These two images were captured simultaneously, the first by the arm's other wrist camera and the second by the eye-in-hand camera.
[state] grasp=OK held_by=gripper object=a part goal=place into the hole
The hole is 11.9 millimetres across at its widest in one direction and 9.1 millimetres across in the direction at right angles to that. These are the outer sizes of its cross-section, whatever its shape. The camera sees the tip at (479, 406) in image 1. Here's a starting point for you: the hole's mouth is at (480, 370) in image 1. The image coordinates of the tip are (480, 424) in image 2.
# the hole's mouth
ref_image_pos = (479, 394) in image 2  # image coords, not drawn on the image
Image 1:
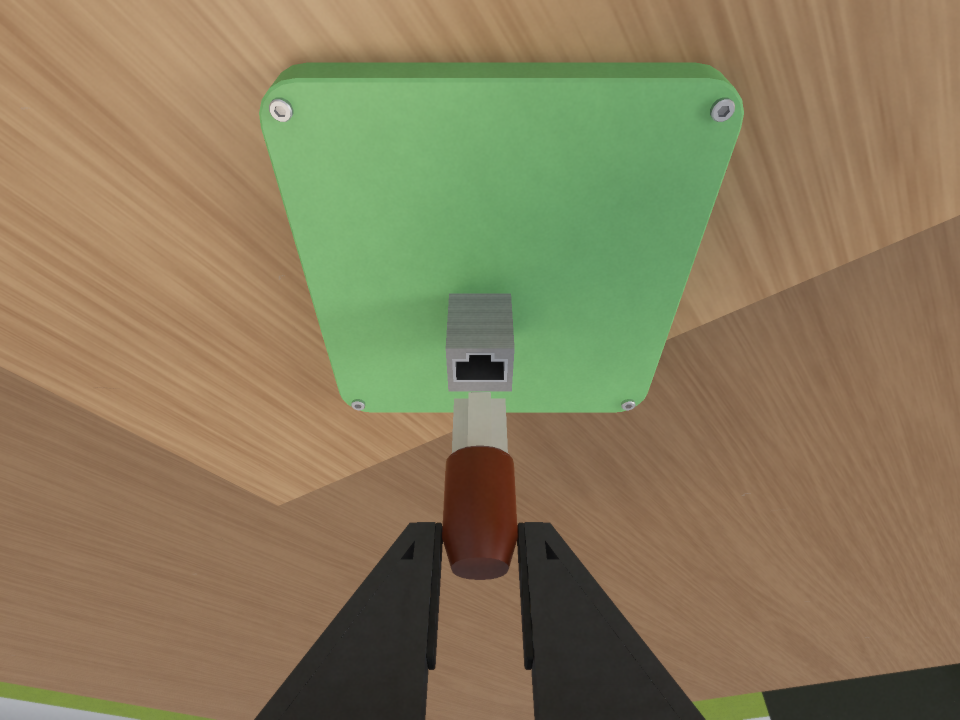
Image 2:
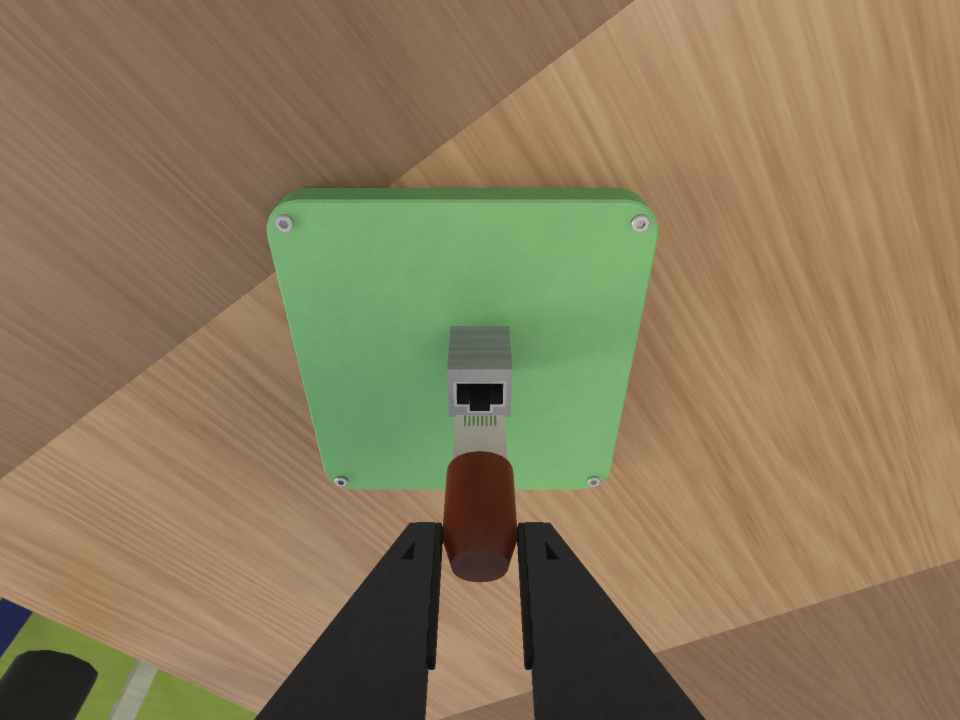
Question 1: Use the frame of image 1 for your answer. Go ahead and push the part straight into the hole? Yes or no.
Yes. It's lined up and straight, so push it straight in.
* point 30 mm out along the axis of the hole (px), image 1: (480, 478)
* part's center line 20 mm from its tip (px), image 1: (479, 484)
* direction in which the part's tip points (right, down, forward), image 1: [0.00, -0.72, 0.70]
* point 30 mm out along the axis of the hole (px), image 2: (479, 485)
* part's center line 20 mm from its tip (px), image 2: (480, 490)
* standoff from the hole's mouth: 11.3 mm
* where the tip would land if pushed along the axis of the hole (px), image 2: (480, 394)
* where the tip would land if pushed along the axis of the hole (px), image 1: (479, 370)
